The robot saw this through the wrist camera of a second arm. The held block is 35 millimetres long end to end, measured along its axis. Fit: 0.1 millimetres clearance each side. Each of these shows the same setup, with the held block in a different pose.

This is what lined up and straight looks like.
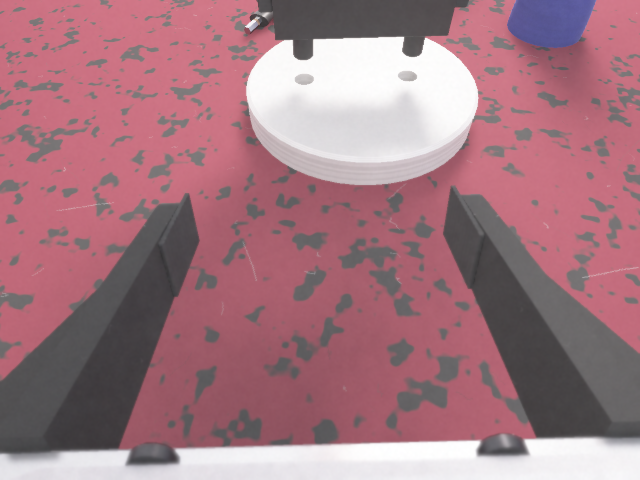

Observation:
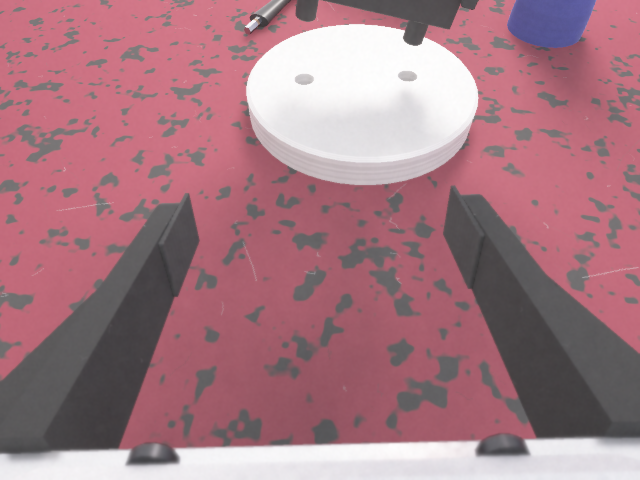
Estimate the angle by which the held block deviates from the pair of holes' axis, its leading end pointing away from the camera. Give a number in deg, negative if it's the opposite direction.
-2

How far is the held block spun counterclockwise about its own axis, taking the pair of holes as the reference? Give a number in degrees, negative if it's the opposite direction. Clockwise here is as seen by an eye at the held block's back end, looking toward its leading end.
-7
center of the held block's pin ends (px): (359, 29)
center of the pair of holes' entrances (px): (356, 77)
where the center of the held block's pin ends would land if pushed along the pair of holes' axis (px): (356, 69)

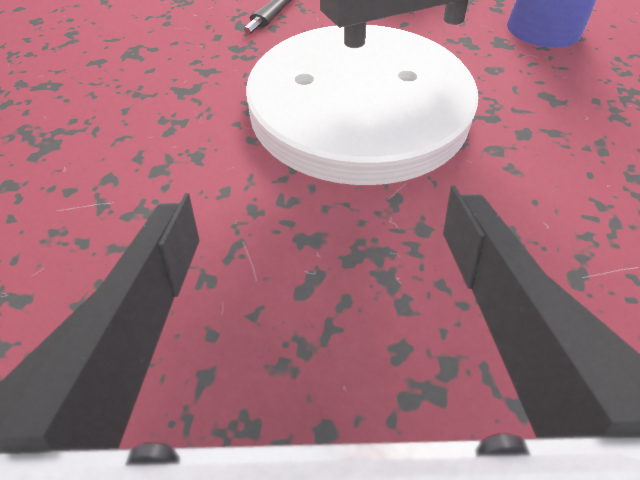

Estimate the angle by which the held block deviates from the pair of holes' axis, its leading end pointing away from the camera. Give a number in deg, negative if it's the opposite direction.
-4

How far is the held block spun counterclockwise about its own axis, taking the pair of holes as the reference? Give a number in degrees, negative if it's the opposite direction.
20
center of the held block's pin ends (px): (405, 32)
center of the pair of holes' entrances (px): (356, 77)
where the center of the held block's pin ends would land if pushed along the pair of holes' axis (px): (398, 75)

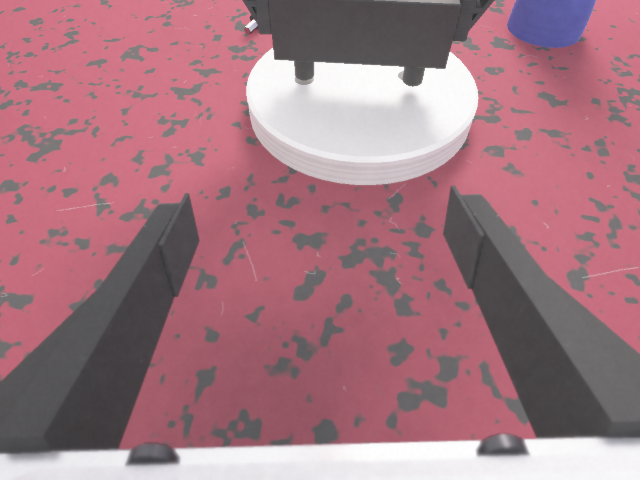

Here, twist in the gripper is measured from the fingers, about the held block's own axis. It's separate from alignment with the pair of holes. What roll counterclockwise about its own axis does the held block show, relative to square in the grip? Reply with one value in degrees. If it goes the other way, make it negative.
-2

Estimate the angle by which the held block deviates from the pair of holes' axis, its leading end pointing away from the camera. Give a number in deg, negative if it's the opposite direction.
0

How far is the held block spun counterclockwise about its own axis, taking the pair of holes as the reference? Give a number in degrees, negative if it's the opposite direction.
-9
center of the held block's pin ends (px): (357, 78)
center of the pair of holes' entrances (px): (356, 77)
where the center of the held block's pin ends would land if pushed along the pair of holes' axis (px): (357, 86)

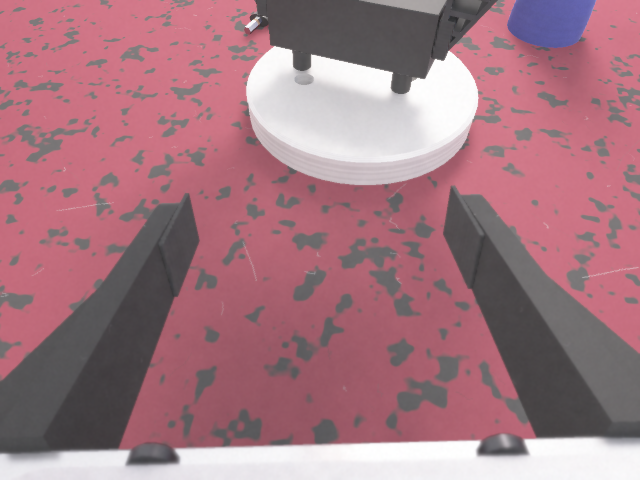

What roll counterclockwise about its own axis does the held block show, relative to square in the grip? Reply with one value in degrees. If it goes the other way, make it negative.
0

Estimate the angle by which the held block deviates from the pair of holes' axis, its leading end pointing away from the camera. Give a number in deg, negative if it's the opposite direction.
-2

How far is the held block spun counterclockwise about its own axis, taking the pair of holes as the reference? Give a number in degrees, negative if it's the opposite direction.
-26
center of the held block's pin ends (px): (349, 77)
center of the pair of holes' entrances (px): (356, 77)
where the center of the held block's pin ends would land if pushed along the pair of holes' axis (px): (349, 79)

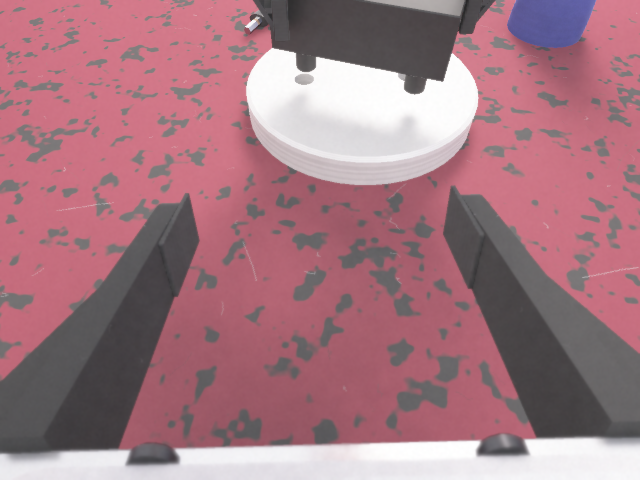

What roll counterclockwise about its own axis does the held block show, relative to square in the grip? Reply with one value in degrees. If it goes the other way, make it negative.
-22

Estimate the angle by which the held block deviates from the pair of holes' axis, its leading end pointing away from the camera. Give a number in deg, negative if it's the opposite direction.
3

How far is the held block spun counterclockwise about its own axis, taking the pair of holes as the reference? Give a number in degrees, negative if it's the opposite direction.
-22
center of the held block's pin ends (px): (358, 77)
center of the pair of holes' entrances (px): (356, 77)
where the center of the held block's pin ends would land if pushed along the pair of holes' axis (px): (357, 93)

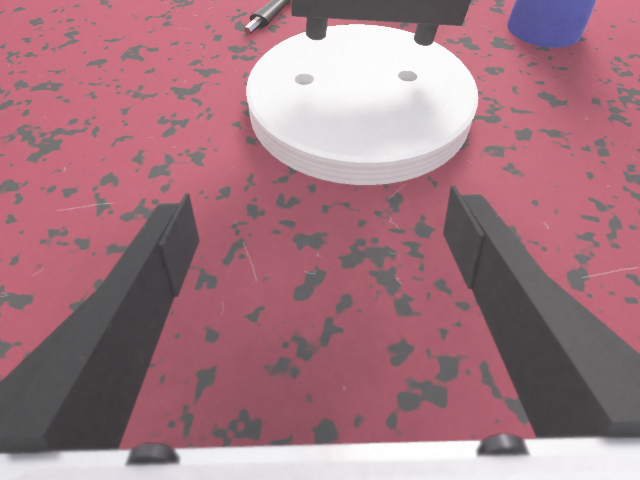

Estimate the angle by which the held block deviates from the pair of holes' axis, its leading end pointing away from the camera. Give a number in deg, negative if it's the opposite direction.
-1

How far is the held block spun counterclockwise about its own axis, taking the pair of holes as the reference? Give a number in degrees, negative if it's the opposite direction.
1
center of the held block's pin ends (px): (370, 38)
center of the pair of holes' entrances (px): (356, 77)
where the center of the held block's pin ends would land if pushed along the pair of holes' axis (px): (367, 71)

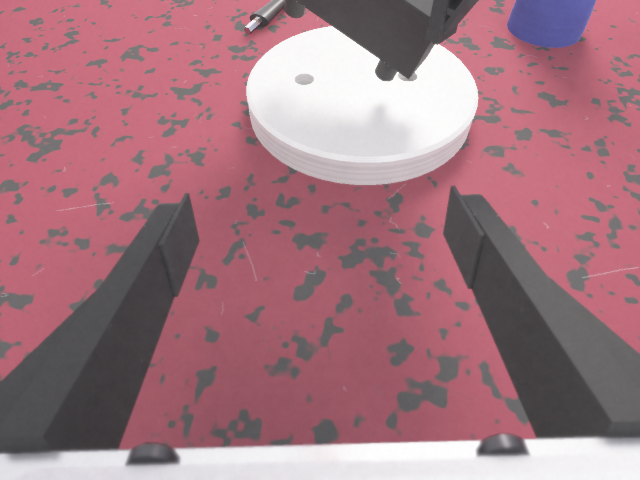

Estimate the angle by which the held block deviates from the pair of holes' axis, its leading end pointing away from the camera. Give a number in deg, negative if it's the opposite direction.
10

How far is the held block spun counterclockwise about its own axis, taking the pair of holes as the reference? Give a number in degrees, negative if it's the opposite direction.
-34
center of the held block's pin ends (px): (338, 43)
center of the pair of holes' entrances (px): (356, 77)
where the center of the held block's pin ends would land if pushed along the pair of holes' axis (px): (337, 77)
